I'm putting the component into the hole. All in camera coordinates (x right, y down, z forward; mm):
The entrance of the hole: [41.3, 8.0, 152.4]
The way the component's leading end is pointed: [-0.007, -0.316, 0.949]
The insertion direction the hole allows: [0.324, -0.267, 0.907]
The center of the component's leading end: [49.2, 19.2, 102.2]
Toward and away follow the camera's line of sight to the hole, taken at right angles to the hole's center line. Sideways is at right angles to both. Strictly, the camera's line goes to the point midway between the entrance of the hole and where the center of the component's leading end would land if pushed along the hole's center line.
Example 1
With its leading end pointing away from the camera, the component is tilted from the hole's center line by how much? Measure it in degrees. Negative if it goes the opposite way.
-4

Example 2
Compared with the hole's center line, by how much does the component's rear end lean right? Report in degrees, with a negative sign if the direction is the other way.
+19

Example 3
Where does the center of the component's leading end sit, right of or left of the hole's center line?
Right

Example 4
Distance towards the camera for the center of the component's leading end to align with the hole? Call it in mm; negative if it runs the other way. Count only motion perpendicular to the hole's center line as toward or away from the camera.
-1.3
